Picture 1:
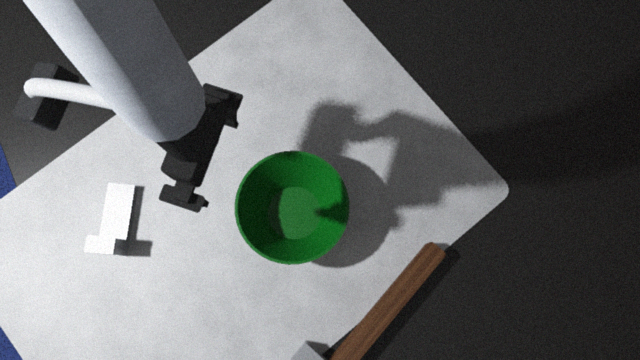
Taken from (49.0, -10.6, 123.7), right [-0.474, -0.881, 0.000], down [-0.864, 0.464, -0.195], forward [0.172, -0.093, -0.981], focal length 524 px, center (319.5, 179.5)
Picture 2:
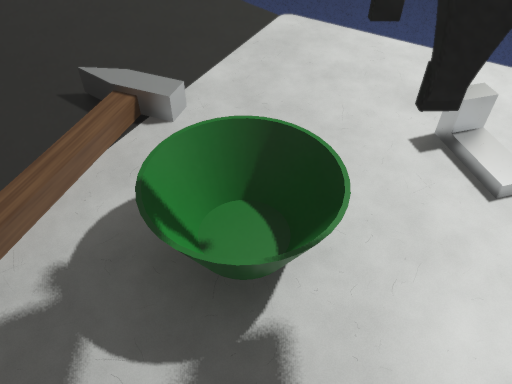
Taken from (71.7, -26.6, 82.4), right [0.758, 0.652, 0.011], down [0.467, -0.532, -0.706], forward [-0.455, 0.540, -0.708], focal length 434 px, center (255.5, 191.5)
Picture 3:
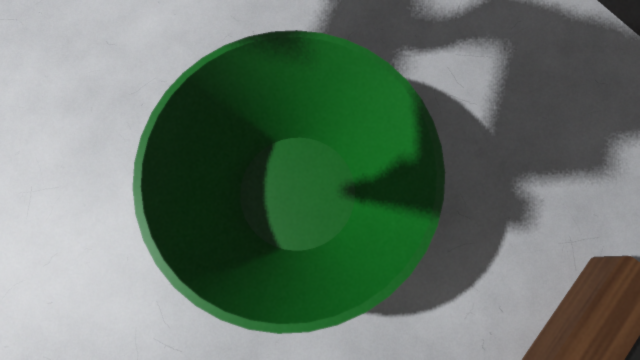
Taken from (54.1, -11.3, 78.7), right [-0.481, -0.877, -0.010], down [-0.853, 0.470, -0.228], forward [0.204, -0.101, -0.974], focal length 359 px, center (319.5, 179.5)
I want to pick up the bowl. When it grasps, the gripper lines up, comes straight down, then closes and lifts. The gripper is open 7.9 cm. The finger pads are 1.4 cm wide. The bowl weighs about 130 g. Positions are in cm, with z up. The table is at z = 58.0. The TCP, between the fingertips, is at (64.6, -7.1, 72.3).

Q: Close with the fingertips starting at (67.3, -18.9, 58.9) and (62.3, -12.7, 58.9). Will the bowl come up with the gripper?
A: No.
